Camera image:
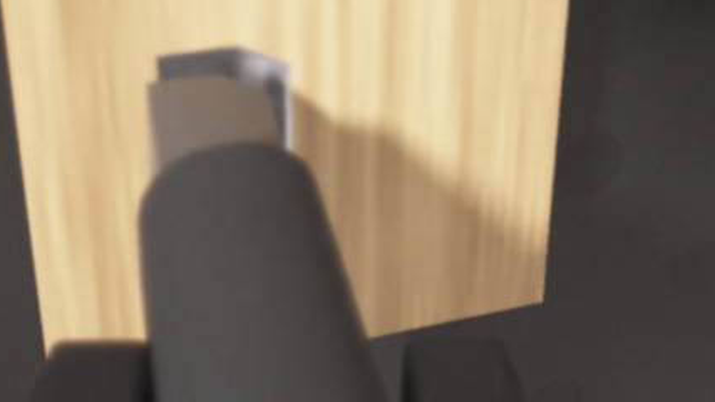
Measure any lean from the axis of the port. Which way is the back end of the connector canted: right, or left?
It's canted left.
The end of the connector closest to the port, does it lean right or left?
It leans right.
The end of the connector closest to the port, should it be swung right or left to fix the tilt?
It should be swung left.
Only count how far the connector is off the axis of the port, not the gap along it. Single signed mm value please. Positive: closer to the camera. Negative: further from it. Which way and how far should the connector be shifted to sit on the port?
-1.2
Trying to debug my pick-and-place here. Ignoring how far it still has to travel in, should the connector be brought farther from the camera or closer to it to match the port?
Farther
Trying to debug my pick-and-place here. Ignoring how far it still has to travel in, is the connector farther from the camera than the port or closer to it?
Closer
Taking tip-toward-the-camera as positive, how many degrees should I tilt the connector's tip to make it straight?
-8 degrees
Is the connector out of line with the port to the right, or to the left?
left
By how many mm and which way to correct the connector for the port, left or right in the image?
2.2 mm right
